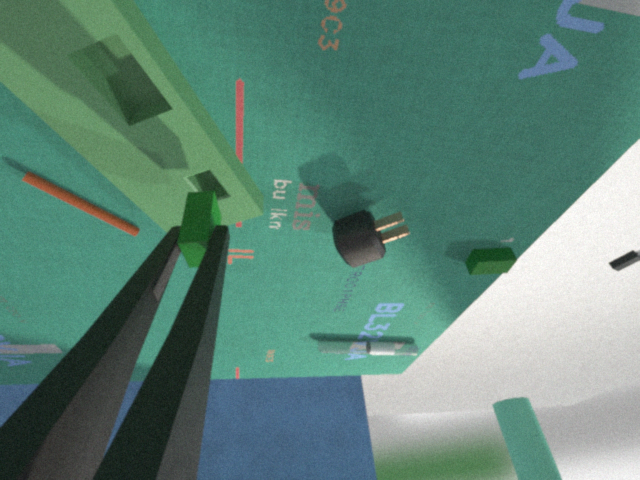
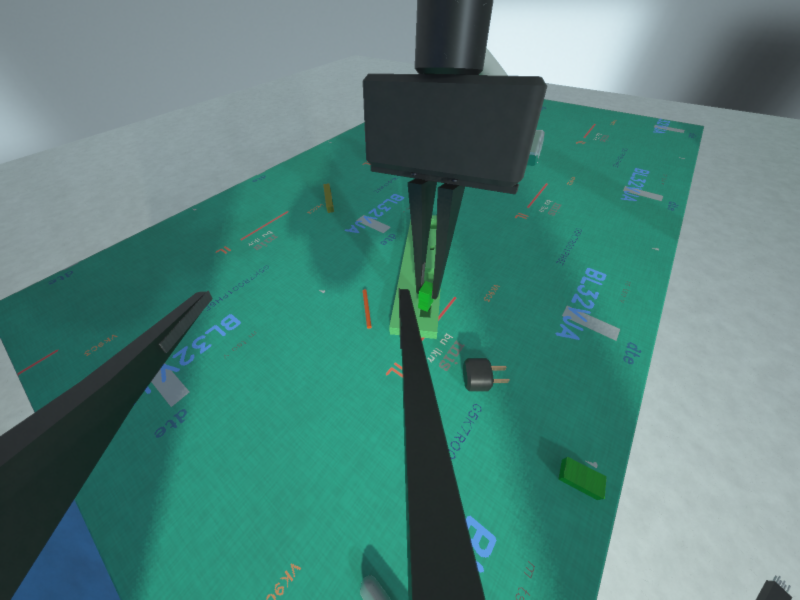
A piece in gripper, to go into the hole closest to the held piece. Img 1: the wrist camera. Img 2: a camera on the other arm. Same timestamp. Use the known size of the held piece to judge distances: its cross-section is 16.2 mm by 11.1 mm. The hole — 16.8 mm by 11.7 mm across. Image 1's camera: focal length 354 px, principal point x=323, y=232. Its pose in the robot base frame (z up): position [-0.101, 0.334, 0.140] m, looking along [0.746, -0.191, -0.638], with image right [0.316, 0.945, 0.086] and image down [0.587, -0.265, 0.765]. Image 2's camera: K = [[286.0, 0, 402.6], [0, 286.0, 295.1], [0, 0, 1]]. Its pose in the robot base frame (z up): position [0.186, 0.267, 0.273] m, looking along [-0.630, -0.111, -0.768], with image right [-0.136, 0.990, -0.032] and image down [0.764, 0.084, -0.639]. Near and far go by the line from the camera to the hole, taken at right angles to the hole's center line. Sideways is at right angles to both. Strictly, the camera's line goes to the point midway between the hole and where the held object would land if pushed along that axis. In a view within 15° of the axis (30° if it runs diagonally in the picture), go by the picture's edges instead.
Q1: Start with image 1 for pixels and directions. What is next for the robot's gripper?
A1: Turn the piece 19° counterclockwise, as seen from its back end. Then guide it straight in.
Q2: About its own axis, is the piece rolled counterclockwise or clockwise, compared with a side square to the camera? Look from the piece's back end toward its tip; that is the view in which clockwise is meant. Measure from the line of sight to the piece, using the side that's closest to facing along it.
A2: Counterclockwise
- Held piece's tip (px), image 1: x=205, y=204
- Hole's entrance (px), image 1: x=208, y=187
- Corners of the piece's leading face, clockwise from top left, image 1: x=187, y=191, x=214, y=190, x=221, y=216, x=197, y=217
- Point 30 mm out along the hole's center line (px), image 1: x=199, y=237
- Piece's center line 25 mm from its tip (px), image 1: x=198, y=248
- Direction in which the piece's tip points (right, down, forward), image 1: [-0.11, -0.76, 0.64]
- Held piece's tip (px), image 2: x=425, y=304
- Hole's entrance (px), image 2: x=425, y=310
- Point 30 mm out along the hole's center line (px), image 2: x=426, y=293
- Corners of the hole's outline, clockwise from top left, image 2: x=420, y=304, x=431, y=305, x=429, y=317, x=419, y=316
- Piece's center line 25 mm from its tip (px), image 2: x=427, y=289
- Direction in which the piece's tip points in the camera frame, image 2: [0.01, 0.64, 0.77]
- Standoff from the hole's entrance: 10.9 mm
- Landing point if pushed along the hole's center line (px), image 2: x=425, y=310
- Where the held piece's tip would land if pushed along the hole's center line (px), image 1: x=208, y=187
